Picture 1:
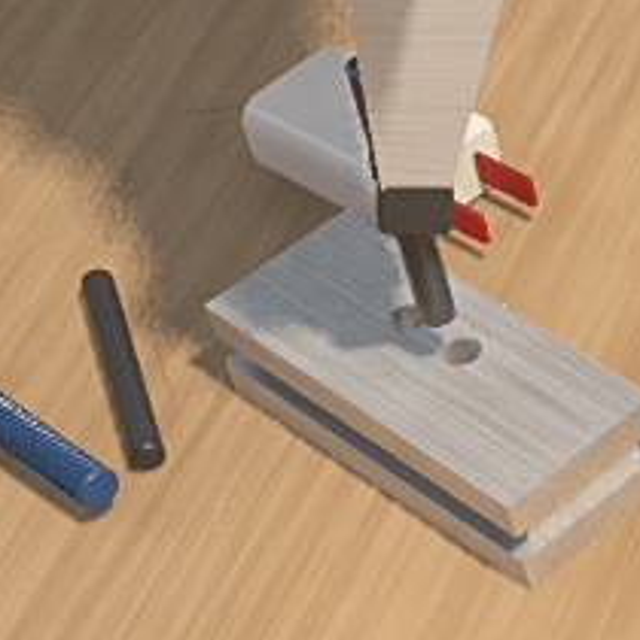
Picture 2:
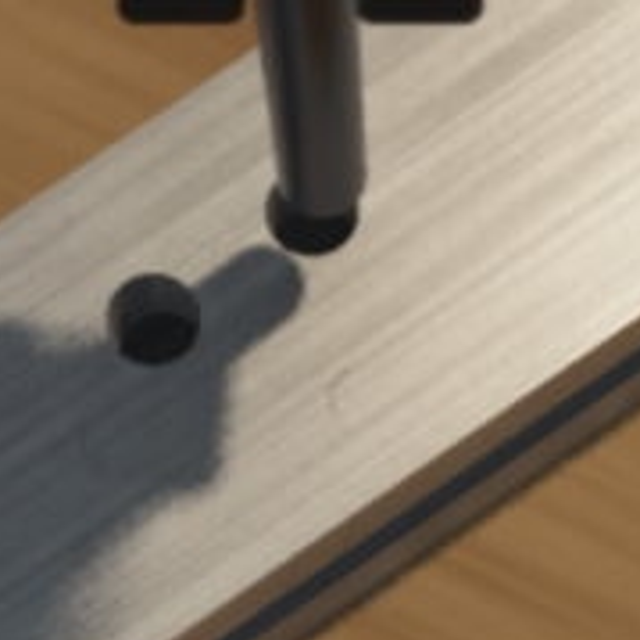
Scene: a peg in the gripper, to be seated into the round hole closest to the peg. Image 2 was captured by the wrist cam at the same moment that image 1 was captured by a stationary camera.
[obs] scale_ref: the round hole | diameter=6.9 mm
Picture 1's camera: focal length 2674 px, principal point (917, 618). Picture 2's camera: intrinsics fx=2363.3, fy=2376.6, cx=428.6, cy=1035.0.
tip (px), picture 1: (439, 317)
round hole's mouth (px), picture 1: (461, 351)
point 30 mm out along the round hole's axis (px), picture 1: (422, 215)
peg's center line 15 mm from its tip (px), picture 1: (419, 249)
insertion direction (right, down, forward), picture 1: [0.08, 0.66, 0.75]
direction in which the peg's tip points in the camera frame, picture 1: [0.08, 0.66, 0.75]
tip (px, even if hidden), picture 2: (322, 178)
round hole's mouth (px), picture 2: (312, 210)
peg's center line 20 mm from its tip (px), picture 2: (307, 24)
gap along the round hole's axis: 0.009 m
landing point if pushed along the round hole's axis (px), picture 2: (328, 237)
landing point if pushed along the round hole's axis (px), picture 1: (450, 358)
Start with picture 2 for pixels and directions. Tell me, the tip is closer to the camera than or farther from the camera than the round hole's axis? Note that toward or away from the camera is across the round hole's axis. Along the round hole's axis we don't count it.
closer
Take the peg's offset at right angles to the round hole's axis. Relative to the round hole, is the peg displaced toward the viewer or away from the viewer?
Toward the viewer
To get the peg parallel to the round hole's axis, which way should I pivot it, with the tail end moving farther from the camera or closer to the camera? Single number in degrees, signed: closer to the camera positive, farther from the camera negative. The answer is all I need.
0
